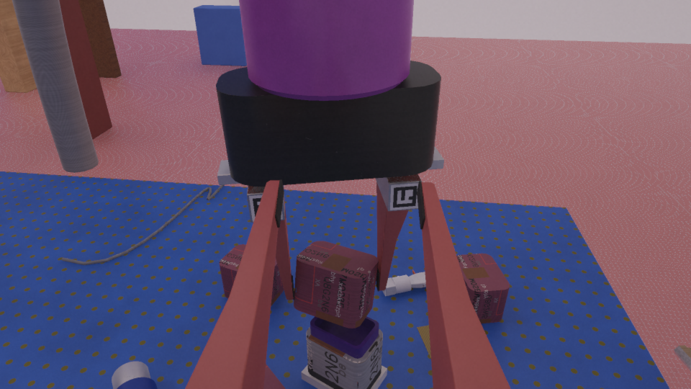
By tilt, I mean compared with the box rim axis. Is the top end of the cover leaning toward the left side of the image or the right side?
Right side
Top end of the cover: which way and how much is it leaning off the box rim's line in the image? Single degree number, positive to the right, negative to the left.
5.4°
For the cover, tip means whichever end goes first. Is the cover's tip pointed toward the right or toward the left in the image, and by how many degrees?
Toward the left, 5.4°
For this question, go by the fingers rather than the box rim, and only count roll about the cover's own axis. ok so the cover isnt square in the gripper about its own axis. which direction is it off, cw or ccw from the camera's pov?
cw
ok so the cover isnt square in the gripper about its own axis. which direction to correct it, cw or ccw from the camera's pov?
ccw
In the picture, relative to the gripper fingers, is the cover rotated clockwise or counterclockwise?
It's rotated clockwise.
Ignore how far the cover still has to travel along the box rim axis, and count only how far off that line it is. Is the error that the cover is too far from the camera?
Yes
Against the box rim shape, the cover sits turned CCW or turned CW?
CCW
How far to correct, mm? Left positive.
-7.1 mm
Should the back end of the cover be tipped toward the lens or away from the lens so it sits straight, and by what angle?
Toward the lens, 9.4°
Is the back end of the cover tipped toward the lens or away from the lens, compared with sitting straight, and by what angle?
Away from the lens, 9.4°
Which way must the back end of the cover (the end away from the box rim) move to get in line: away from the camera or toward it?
Toward it
